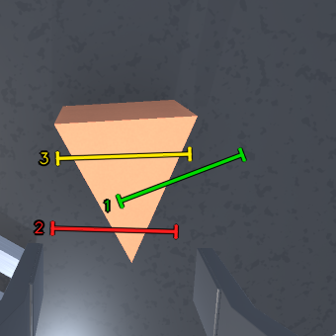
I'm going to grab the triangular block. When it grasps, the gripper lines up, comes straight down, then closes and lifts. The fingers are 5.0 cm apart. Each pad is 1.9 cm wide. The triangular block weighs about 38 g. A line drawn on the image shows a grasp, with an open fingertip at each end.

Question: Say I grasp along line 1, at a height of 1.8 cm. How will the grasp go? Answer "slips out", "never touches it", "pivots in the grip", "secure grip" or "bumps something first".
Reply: bumps something first
